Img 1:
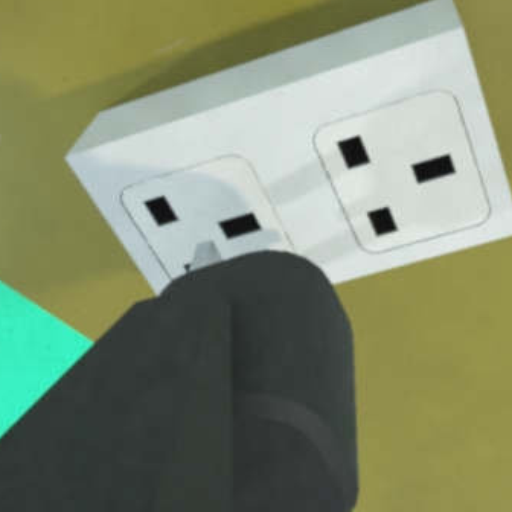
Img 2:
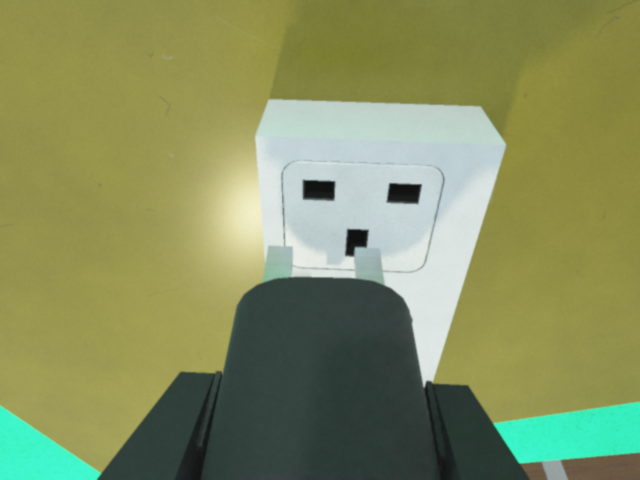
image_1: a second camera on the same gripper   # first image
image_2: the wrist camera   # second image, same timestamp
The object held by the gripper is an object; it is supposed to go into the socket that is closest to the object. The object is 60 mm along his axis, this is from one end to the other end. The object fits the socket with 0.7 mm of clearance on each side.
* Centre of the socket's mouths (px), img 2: [358, 221]
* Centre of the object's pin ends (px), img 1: [264, 272]
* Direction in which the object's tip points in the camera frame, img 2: [0.02, -0.66, 0.75]
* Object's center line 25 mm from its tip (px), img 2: [321, 356]
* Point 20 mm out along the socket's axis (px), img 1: [197, 285]
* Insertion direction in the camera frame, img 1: [-0.01, -0.50, 0.87]
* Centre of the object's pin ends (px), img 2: [323, 277]
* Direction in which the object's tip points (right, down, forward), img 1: [-0.05, -0.46, 0.89]
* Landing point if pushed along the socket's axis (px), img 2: [324, 253]
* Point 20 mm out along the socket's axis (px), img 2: [361, 271]
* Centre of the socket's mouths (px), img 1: [213, 233]
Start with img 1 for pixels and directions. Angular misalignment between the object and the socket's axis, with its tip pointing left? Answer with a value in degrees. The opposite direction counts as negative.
1
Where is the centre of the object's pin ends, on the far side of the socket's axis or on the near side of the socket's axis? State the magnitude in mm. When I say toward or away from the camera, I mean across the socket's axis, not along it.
0 mm
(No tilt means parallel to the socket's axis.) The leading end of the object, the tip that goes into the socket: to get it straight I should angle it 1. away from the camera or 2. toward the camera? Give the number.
2
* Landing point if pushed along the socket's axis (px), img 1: [268, 247]
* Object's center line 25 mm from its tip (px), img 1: [253, 344]
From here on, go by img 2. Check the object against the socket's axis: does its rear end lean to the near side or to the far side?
Far side
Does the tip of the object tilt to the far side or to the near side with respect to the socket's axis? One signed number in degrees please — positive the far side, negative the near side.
-3
